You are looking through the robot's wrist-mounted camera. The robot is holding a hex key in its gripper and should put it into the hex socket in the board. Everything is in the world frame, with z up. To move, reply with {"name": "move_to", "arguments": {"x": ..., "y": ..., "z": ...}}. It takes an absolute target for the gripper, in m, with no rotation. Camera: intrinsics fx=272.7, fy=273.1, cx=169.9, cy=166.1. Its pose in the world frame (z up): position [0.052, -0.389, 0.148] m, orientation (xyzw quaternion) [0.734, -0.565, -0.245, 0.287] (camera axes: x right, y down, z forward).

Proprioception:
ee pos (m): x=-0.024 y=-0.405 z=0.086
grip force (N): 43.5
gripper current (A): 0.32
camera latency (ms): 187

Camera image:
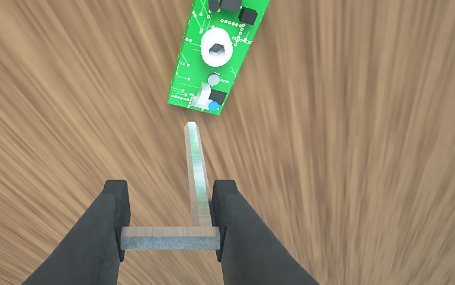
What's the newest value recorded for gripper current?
0.32 A

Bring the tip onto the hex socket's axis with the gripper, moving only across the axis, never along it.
{"name": "move_to", "arguments": {"x": 0.016, "y": -0.405, "z": 0.086}}
